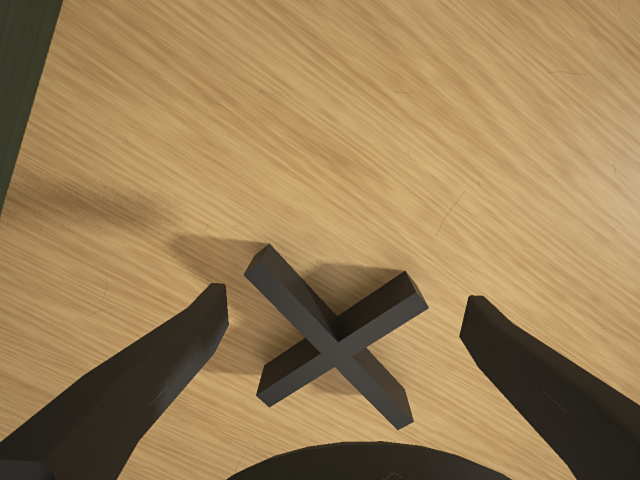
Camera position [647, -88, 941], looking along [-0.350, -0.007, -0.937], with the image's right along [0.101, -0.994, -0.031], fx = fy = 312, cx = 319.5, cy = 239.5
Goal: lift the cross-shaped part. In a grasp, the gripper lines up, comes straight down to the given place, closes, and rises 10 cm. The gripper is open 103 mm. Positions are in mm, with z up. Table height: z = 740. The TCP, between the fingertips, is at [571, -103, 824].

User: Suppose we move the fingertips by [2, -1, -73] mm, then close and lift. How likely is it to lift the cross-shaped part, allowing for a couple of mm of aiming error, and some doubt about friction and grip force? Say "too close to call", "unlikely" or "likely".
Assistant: unlikely

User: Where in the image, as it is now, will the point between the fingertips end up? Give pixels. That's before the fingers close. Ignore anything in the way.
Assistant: [341, 245]
